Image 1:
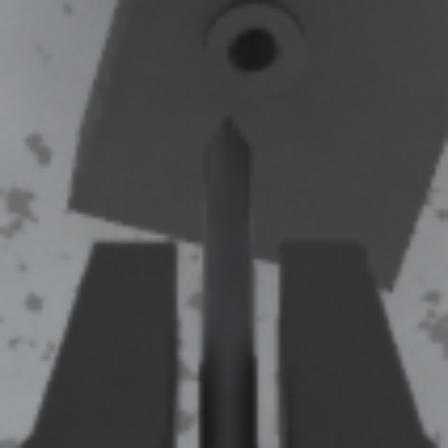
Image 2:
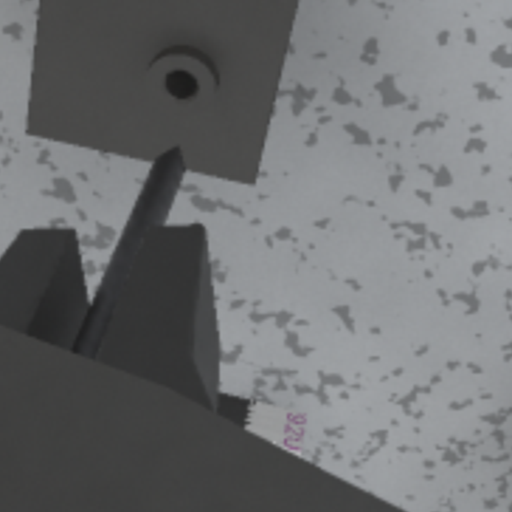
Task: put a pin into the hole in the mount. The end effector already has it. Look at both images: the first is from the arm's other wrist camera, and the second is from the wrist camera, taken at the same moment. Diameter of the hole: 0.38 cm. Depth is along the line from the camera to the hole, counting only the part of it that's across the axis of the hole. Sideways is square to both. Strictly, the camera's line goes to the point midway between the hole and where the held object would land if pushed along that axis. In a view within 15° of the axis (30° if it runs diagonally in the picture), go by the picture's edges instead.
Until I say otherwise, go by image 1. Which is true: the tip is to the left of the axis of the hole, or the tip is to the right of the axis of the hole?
left

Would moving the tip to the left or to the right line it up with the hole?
right

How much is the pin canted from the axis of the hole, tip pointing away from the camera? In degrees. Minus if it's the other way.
-8

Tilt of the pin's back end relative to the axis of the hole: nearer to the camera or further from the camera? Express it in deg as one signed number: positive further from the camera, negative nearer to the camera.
8

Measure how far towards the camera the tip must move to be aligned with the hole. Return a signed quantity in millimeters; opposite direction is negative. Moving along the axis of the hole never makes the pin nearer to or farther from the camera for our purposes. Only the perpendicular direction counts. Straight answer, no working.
0.5

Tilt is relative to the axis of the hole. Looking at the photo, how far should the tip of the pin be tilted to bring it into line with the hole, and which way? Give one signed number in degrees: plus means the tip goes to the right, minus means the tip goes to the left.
-2°

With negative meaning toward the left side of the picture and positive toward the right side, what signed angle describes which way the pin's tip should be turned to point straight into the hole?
-2°
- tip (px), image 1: (228, 120)
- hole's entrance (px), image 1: (255, 52)
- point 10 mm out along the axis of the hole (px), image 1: (260, 92)
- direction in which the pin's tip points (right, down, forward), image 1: [0.00, -0.30, 0.96]
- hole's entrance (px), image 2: (180, 86)
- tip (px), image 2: (177, 147)
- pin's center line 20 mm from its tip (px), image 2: (139, 239)
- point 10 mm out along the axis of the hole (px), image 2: (163, 131)
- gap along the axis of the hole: 14.5 mm
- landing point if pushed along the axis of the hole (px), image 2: (201, 80)
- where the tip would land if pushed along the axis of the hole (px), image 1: (224, 60)

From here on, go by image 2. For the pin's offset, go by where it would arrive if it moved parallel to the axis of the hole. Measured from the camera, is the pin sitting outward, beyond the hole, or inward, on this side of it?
Inward

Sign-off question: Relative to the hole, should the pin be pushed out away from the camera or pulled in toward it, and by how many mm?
Out away from the camera, 1.7 mm
